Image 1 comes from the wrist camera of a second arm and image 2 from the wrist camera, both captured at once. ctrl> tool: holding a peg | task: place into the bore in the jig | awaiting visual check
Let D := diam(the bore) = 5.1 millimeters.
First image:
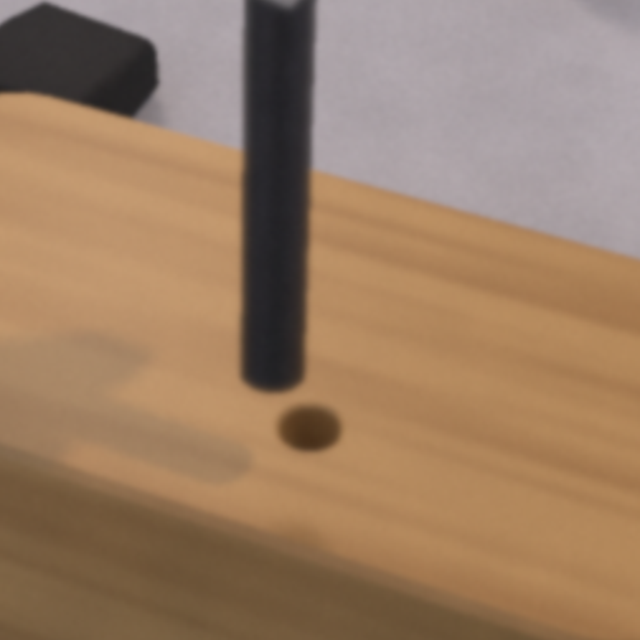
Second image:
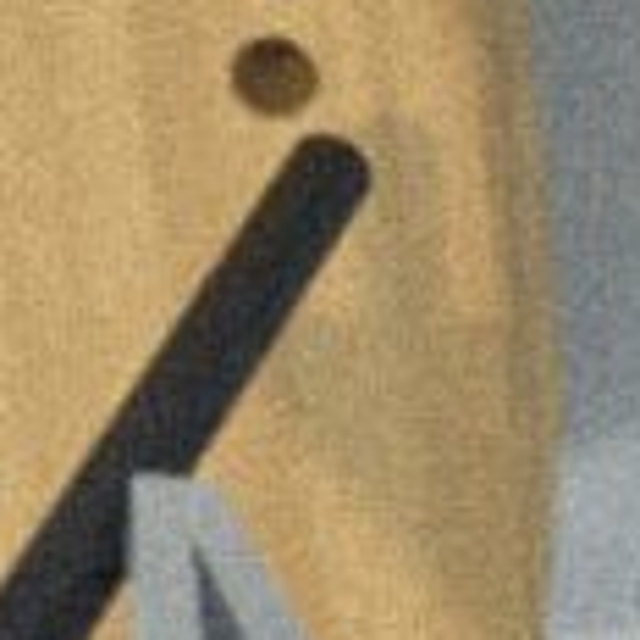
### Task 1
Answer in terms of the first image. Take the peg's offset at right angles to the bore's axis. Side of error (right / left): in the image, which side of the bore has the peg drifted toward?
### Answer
Left
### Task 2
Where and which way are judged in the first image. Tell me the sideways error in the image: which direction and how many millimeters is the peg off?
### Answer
Left, 2.8 mm
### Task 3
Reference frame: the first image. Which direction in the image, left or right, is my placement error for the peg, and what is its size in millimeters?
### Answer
Left, 2.8 mm
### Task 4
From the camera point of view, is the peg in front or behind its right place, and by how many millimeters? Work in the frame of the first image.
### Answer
In front, 3.3 mm
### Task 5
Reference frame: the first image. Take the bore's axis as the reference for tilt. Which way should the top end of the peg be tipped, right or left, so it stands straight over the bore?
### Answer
It should be tipped left.
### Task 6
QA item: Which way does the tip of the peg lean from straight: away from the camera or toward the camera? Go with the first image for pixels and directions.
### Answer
The tip leans 16.3° toward the camera.
